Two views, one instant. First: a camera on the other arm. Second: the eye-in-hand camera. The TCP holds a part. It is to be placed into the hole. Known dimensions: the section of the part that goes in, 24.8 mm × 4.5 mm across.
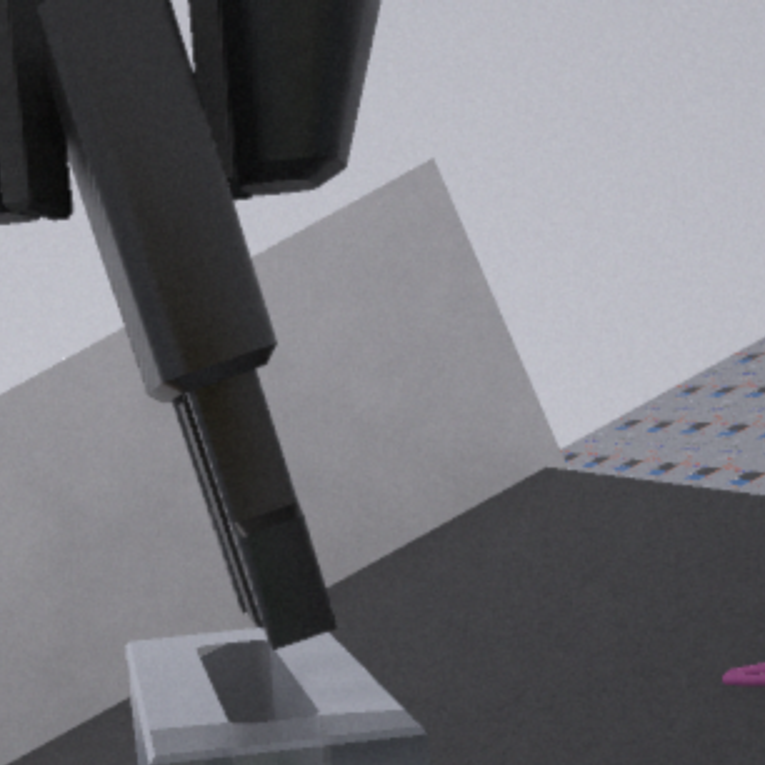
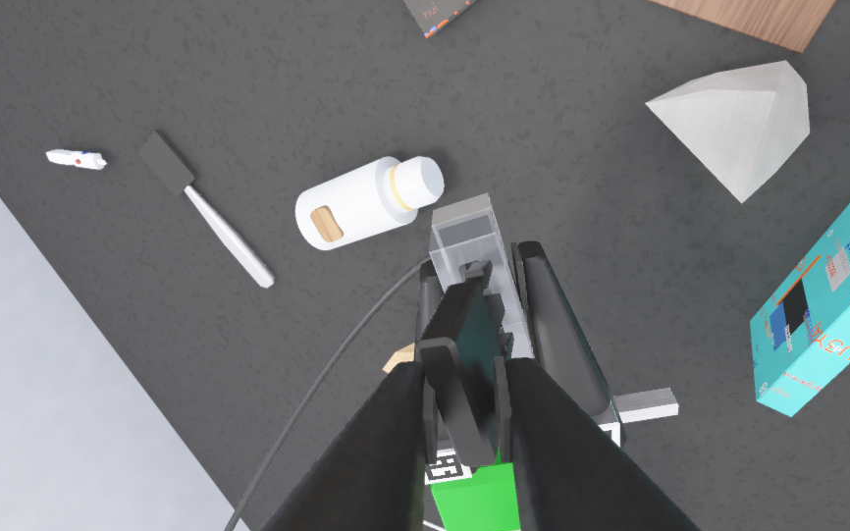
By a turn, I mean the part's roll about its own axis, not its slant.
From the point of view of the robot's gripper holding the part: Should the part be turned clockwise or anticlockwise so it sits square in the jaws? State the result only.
Clockwise
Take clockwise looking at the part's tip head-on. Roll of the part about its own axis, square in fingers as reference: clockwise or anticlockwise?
Clockwise
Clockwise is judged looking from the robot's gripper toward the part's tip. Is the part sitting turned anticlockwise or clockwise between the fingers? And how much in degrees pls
15 degrees anticlockwise
